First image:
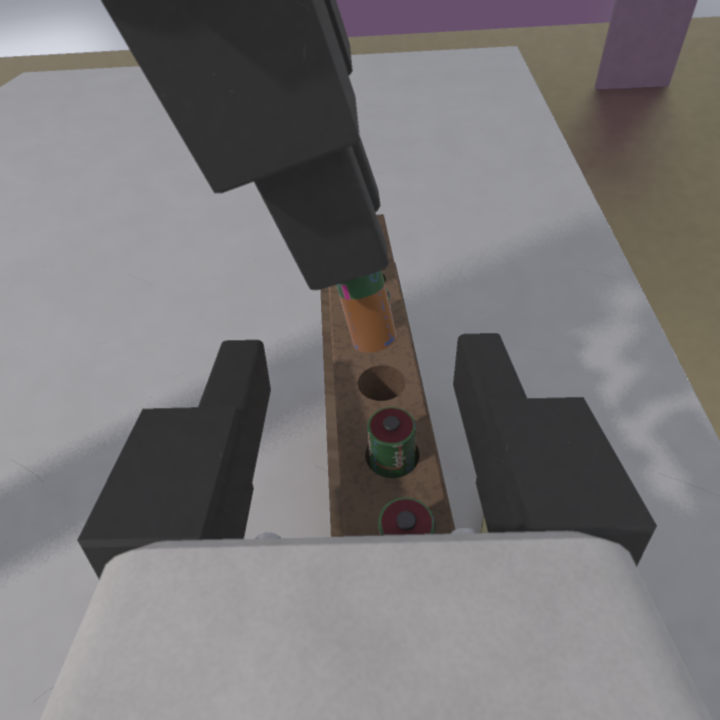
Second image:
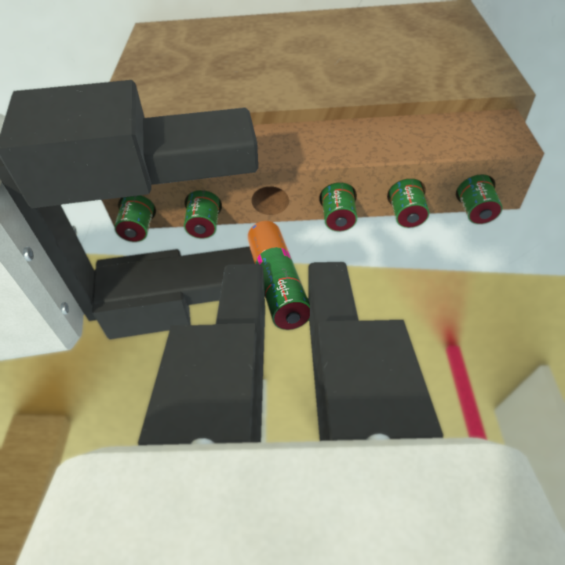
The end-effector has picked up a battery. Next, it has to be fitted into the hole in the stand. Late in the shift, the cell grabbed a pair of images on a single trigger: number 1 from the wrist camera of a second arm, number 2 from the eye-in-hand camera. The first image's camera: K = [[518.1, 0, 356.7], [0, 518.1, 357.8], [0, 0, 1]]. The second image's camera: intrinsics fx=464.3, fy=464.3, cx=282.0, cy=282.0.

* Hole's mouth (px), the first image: (381, 382)
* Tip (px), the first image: (375, 340)
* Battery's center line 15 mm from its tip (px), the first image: (364, 300)
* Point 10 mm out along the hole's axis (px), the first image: (380, 363)
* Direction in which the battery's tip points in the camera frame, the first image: [0.24, 0.82, 0.52]
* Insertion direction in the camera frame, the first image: [0.07, 0.70, 0.71]
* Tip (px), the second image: (263, 234)
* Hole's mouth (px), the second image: (270, 201)
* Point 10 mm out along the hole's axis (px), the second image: (270, 216)
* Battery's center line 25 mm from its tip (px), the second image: (276, 271)
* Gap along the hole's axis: 23.0 mm
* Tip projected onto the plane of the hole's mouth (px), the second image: (264, 198)
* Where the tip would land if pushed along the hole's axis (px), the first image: (377, 388)

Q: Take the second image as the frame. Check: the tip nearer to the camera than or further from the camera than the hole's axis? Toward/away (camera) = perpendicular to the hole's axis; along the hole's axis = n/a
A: Nearer

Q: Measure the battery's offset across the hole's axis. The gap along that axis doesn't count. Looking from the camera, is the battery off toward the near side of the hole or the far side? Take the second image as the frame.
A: Near side

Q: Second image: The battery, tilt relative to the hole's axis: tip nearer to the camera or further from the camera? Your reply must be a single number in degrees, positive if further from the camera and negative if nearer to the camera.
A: 10.5
